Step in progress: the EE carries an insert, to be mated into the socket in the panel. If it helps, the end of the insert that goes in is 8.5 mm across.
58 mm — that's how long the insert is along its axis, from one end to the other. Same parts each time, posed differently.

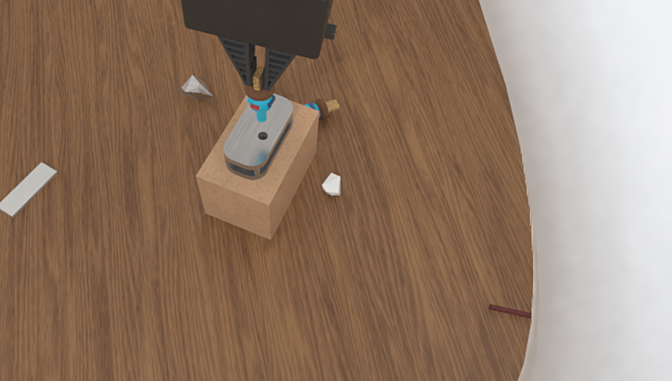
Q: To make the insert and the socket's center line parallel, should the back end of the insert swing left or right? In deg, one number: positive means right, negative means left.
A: 0

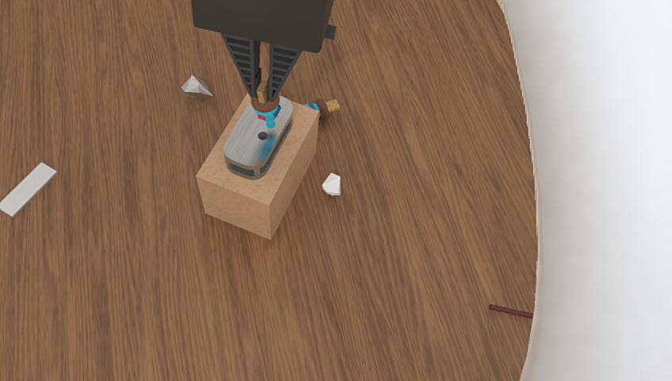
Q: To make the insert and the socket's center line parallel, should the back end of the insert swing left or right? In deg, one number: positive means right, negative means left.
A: 5

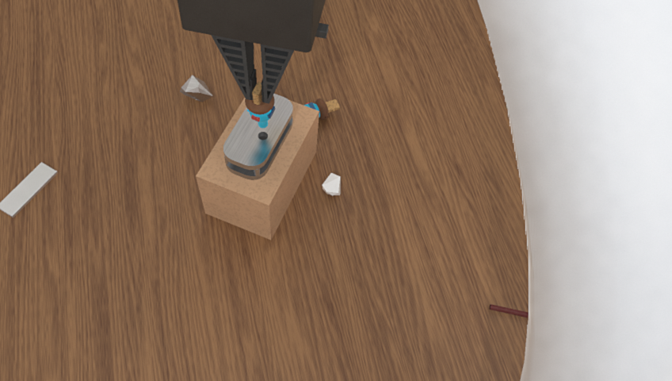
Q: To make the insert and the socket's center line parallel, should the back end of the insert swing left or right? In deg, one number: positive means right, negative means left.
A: 2
